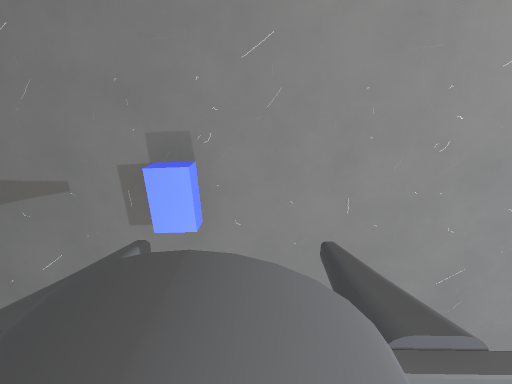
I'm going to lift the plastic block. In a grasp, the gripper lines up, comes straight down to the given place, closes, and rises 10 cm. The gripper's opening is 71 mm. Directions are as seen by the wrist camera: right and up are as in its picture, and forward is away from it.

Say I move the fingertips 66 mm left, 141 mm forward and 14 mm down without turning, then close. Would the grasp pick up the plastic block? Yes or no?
No
